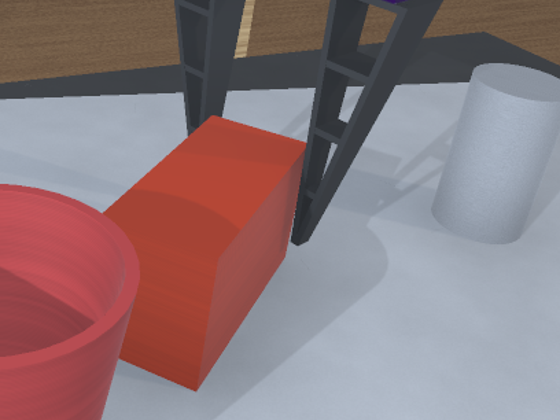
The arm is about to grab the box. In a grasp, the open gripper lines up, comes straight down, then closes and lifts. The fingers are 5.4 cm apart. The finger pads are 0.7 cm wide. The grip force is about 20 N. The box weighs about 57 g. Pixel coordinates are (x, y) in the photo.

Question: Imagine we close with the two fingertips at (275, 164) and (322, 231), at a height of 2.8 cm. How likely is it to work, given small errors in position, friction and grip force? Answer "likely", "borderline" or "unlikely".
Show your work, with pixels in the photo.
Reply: Way in: clear.
The fingers overlap it by 2.8 cm from their tips.
They meet a corner or a slope.
That's too steep for friction to hold.
Answer: unlikely
